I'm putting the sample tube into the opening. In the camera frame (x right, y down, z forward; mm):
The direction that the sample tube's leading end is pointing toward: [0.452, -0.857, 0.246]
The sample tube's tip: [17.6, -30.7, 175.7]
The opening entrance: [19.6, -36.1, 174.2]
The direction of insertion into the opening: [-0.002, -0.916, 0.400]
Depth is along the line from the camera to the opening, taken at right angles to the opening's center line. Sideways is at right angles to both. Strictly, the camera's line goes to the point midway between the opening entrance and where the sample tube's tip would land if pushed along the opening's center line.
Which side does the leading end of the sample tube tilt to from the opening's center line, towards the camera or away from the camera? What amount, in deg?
towards, 4°
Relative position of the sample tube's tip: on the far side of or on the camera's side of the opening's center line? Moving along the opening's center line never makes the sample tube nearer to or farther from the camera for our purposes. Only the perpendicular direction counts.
far side
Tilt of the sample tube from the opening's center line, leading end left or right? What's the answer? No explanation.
right
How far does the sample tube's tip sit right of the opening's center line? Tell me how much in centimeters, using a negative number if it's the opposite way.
-0.2
